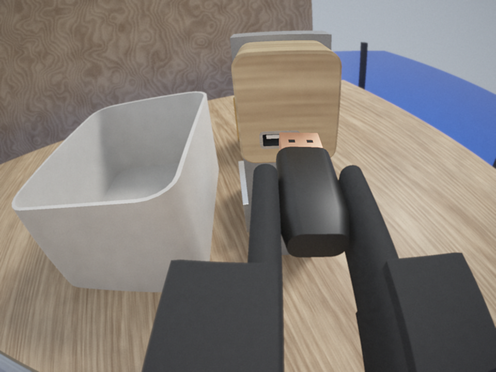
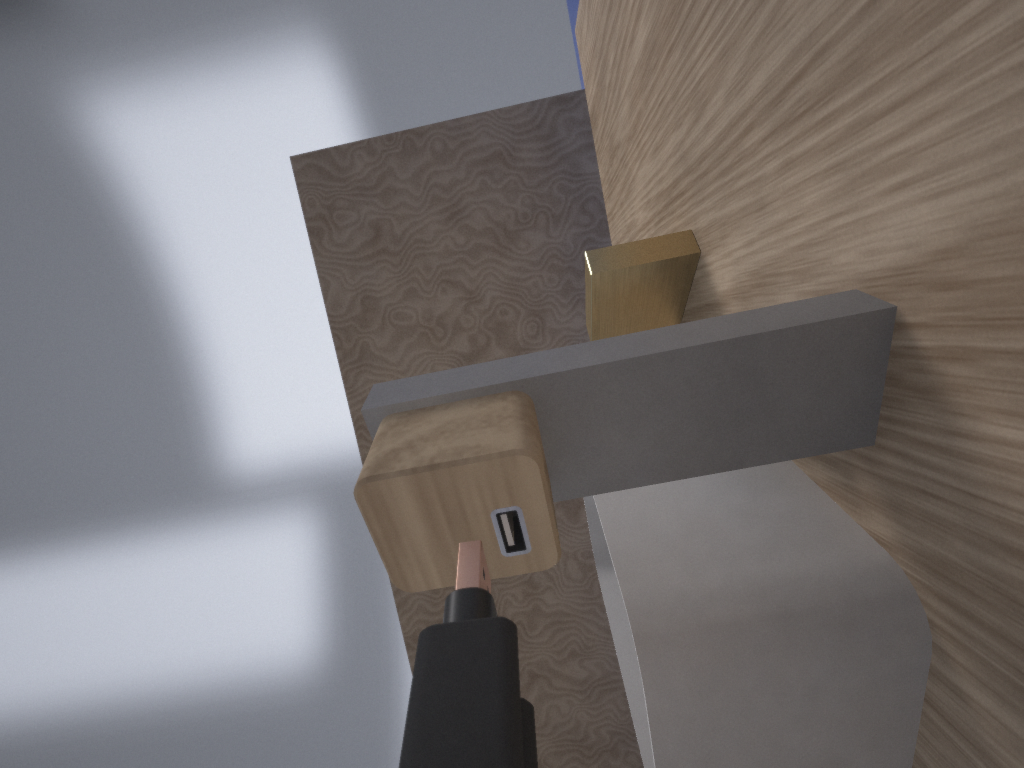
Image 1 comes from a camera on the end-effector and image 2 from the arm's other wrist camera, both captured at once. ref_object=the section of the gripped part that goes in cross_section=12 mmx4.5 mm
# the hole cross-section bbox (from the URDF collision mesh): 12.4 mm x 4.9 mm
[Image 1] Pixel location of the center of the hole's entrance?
[279, 139]

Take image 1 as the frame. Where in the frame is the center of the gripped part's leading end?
[298, 138]

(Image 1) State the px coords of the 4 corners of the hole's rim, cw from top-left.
[262, 134], [296, 133], [296, 145], [263, 146]

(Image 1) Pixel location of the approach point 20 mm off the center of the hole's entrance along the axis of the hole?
[282, 171]

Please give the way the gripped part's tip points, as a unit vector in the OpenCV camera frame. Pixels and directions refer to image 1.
[0.06, -0.61, 0.79]

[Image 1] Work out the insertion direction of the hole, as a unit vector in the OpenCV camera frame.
[0.05, -0.61, 0.79]

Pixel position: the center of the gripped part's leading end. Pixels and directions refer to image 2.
[475, 562]

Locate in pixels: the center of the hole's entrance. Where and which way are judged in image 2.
[511, 532]

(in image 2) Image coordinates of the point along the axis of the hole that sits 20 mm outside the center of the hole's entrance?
[514, 606]

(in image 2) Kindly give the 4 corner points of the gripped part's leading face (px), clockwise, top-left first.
[458, 541], [481, 538], [491, 581], [469, 584]

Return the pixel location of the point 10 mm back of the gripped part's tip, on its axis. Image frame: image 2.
[473, 604]

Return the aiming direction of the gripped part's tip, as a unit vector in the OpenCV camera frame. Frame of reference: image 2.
[-0.04, -0.45, 0.89]

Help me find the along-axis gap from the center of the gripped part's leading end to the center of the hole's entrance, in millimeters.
12.4 mm

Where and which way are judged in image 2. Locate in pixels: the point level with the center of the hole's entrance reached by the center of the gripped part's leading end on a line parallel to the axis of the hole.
[477, 519]

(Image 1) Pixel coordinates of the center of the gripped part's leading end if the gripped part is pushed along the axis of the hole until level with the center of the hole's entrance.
[294, 122]

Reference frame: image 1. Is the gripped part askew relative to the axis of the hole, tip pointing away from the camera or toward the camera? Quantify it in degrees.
0 degrees

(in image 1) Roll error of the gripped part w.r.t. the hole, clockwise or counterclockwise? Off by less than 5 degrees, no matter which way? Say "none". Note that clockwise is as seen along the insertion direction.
none

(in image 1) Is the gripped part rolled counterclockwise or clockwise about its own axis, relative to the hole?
Clockwise

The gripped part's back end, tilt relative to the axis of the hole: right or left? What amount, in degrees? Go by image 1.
0 degrees

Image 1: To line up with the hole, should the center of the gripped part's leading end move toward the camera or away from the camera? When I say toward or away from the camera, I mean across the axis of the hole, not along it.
Away

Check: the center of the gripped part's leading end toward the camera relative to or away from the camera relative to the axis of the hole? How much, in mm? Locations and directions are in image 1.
Toward, 6.0 mm

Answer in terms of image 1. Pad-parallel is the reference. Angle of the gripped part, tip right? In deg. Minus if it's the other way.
0

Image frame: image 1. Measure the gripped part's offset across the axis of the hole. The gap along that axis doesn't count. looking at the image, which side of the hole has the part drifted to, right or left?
right

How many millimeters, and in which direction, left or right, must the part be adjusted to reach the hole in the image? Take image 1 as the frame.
6.2 mm, left

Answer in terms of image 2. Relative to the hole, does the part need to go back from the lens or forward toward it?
Back from the lens, 3.8 mm.
